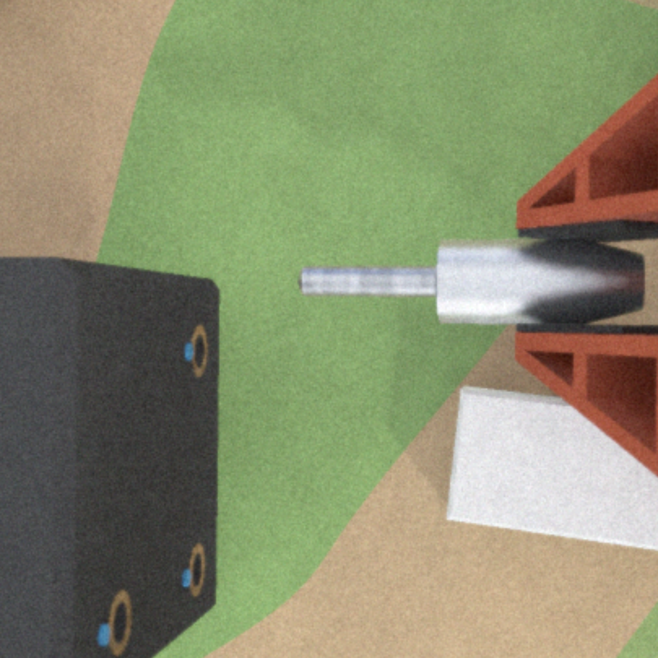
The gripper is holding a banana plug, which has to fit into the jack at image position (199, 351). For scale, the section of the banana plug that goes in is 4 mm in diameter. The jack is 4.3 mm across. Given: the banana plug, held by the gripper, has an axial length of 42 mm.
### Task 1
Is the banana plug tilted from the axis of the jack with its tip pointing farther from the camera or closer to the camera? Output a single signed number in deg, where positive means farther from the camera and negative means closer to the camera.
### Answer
0.0

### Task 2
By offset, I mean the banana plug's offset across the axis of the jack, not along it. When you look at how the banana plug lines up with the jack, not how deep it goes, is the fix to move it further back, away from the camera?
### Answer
No

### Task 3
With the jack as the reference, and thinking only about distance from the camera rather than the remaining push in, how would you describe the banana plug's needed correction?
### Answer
Closer to the camera

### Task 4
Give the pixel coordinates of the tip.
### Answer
(300, 280)

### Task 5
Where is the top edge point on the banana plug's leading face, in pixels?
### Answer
(300, 270)

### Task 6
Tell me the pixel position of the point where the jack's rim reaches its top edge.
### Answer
(199, 333)

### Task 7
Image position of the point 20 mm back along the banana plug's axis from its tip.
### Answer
(456, 281)

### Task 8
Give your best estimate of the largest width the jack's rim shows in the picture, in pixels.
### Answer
34

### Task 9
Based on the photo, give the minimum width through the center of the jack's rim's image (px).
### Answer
10

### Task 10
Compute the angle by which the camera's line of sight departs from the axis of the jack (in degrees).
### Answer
73.4

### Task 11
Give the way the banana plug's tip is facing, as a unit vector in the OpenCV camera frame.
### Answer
[-0.98, -0.01, 0.22]

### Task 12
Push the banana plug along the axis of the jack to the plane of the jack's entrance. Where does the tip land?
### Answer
(219, 280)
